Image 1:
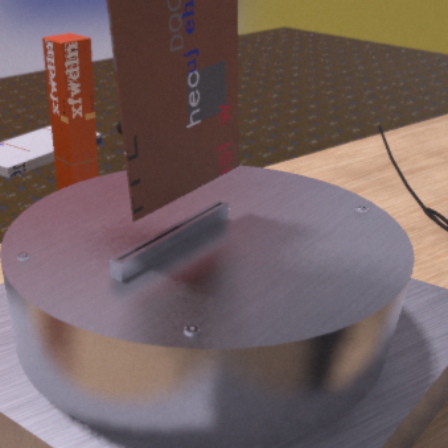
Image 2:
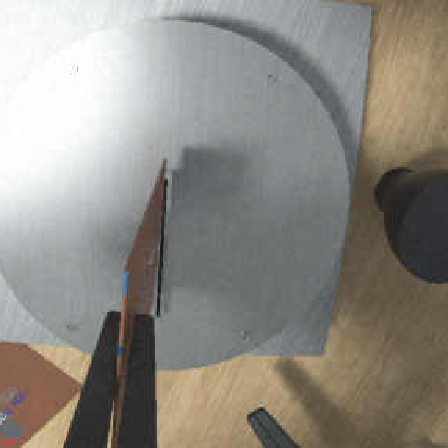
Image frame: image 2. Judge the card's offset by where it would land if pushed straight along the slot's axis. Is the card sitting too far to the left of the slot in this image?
Yes

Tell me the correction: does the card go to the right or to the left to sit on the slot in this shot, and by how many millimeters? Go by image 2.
To the right, 1.2 millimeters

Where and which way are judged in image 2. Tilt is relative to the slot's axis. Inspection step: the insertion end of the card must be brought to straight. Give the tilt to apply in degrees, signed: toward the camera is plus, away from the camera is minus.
-2°

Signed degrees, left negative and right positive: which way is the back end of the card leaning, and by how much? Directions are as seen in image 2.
-5°

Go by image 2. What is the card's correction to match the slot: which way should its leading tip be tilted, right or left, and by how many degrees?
Left, 5 degrees

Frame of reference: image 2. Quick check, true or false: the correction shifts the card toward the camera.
False

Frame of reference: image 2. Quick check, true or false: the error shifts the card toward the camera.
True

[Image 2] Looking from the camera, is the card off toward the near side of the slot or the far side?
Near side

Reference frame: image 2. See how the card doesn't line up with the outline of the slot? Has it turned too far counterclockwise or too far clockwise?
clockwise

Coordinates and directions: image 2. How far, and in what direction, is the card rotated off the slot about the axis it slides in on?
2 degrees clockwise
